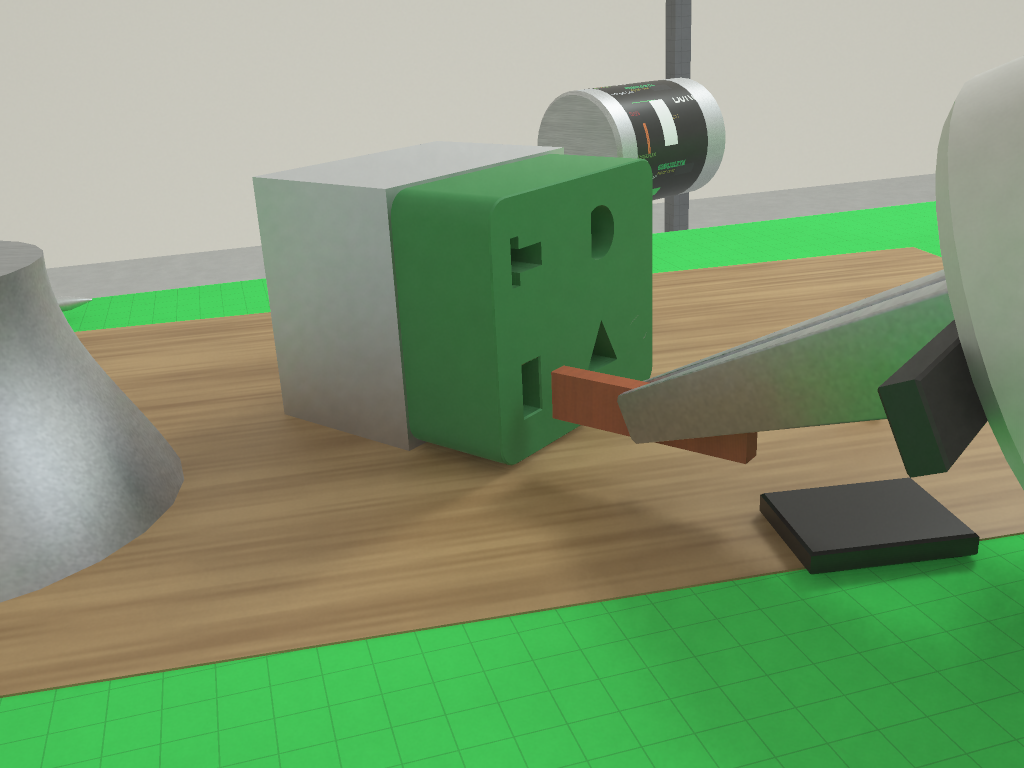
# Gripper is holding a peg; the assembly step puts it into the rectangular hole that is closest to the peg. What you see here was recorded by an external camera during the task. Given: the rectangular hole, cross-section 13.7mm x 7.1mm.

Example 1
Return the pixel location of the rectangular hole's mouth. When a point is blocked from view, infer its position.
x=532, y=387
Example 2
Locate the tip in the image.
x=558, y=391
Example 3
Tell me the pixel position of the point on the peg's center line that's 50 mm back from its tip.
x=749, y=433
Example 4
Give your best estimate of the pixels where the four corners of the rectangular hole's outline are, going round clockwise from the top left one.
x=522, y=365, x=539, y=357, x=541, y=408, x=524, y=417
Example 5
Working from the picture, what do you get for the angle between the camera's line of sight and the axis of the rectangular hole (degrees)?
55°
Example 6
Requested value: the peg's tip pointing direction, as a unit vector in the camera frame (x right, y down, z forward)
[-0.80, -0.18, 0.58]
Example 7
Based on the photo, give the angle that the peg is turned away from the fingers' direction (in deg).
24°
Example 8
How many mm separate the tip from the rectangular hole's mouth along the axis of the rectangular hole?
8 mm
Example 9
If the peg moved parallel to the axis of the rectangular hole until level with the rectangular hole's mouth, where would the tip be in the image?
x=533, y=386
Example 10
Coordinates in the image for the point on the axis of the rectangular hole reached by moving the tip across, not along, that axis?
x=557, y=393
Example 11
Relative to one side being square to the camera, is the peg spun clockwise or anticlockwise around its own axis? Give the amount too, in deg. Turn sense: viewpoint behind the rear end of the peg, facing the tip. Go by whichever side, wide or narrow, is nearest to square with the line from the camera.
Anticlockwise, 25°
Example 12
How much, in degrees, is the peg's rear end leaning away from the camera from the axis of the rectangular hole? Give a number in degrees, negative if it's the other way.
1
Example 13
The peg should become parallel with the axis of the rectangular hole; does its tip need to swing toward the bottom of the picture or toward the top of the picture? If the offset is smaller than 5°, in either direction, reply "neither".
neither
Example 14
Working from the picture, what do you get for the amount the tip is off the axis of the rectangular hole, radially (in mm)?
1 mm
